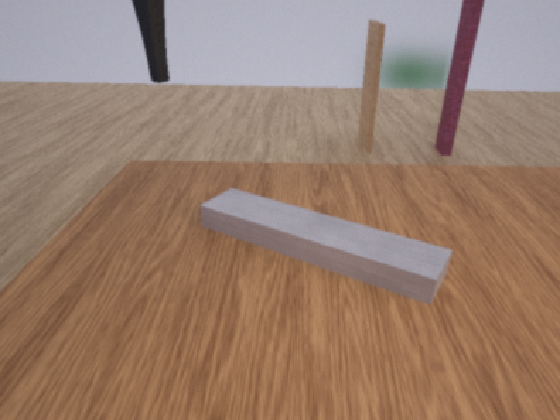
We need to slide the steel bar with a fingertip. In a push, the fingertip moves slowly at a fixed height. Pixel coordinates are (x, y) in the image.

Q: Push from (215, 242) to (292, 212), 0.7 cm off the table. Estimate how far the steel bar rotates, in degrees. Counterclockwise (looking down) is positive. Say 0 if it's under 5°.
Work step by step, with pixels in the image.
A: In the image, it goes mostly right.
The center of mass is at (315, 237).
The push's line passes above the center of mass.
Pushing right, above the center of mass, turns it clockwise.
Answer: -29
